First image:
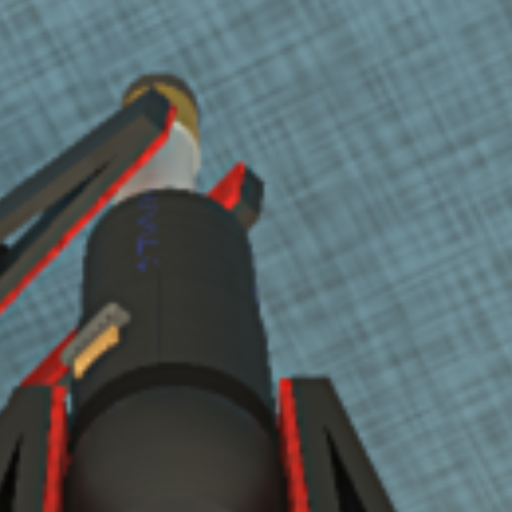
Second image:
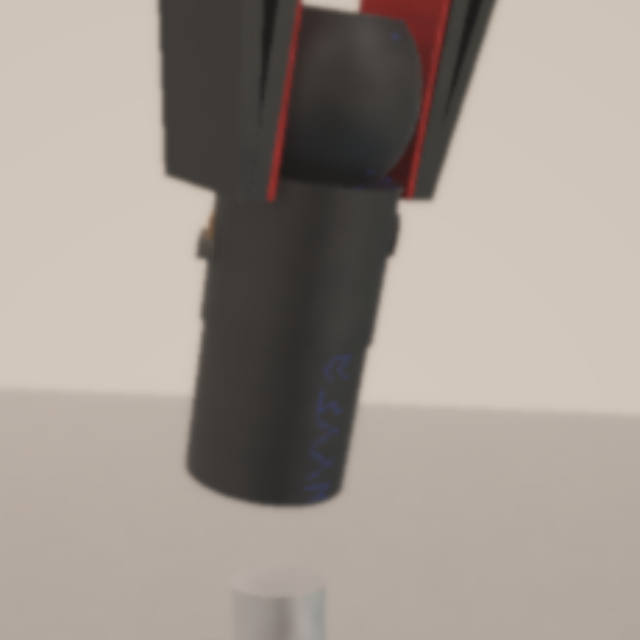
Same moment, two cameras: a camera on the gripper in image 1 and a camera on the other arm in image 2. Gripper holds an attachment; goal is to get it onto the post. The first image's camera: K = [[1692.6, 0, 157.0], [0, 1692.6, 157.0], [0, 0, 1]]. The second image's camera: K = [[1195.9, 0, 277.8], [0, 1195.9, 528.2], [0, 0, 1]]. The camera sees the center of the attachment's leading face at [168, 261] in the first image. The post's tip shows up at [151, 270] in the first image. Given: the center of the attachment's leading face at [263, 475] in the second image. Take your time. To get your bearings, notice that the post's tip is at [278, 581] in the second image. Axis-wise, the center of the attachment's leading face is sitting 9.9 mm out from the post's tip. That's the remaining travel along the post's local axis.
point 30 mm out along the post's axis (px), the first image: [146, 382]
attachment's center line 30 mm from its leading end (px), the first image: [173, 448]
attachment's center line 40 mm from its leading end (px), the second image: [327, 61]
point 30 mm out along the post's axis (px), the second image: [278, 279]
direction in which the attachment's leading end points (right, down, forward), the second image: [-0.15, 0.90, 0.41]
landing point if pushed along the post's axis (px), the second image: [264, 567]
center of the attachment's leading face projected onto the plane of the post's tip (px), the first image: [168, 230]

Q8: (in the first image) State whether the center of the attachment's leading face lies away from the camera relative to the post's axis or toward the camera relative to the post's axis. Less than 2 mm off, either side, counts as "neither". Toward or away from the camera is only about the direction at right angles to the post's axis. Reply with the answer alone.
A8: toward

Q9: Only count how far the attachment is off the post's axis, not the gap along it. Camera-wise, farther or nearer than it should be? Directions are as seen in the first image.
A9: Nearer

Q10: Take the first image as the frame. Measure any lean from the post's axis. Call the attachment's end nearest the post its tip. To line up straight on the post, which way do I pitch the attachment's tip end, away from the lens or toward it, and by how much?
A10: Away from the lens, 11°

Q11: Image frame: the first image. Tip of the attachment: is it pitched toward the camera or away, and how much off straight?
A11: Toward, 11°

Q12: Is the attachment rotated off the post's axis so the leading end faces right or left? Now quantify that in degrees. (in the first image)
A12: left, 1 degree

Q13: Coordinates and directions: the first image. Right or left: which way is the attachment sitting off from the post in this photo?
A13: right

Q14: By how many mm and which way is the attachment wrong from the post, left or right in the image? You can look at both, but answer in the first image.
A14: 1.6 mm right
